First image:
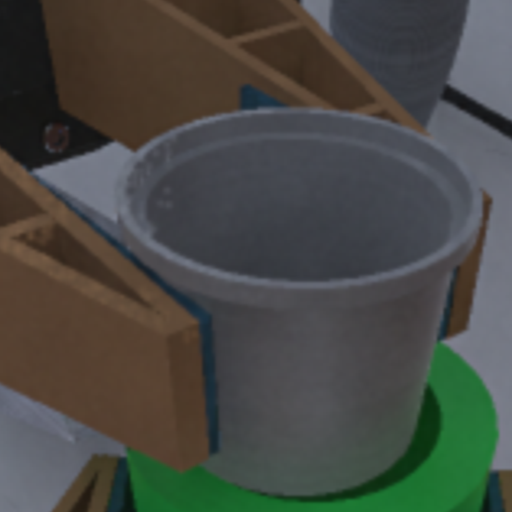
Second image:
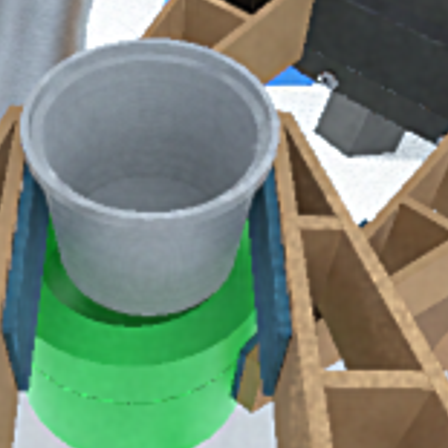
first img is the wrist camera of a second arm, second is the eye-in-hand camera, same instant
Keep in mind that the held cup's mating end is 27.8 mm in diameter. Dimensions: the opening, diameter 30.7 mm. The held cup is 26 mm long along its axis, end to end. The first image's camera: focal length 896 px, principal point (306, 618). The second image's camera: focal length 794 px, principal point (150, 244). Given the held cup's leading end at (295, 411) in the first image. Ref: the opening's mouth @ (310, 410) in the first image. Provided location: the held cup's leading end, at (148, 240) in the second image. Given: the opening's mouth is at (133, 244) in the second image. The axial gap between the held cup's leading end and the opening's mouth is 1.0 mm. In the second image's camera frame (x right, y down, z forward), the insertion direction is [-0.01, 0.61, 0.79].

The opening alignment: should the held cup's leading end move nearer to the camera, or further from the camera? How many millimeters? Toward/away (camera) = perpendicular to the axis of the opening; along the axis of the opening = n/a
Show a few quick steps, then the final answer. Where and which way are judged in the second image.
The second image: leading end at (148, 240), opening at (133, 244)
The first image: leading end at (295, 411), opening at (310, 410)
Let g be the gap along the axis, d the offset away from the second image's camera, and s the offset to the right in the second image
s ≈ 2.4 mm
In the second image it looks 0.5 mm out along the axis: 0.61 g + 0.79 d - 0.01 s = 0.5
In the first image it looks -0.2 mm out along the axis: 0.78 g - 0.47 d - 0.42 s = -0.2
Solving: g = 1.0 mm, d = -0.1 mm
Final answer: 0.1 mm further

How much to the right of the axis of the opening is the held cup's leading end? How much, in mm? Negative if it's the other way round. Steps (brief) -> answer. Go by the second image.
Leading end at (148, 240), opening at (133, 244)
Gap along the axis ≈ 1.0 mm
Pushed straight in, it lands at (148, 244)
Its miss has a component of 14.9 px to the right
Scale that way ≈ 6.34 px/mm
Offset = 14.9 / 6.34 = 2.4 mm
Final answer: 2.4

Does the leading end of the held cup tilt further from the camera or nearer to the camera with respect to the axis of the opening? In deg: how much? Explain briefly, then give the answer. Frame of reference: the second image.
If it were straight, the held cup would be seen about 38° from end-on
It's seen about 38° from end-on
Its rear end leans 38 - 38 = 0°
Final answer: 0 degrees

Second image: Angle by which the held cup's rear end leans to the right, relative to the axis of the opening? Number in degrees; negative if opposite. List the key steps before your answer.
Leading end at (148, 240)
20 mm back along its center line: (149, 152)
If it were straight, that would be at (149, 152)
The difference has a component of 0.1 px to the left
At about 7.31 px/mm, that's 0.1 / 7.31 = 0.0 mm
Its rear end leans asin(0.0 / 20) = 0° that way
Final answer: 0
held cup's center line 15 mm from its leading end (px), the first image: (297, 294)
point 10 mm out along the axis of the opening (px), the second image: (132, 203)
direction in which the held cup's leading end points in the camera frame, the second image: [-0.01, 0.61, 0.79]
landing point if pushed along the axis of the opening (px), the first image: (295, 418)

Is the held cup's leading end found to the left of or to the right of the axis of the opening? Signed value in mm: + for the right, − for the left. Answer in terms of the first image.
-1.8

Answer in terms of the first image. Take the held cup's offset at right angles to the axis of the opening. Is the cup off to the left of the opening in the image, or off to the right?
It's off to the left.
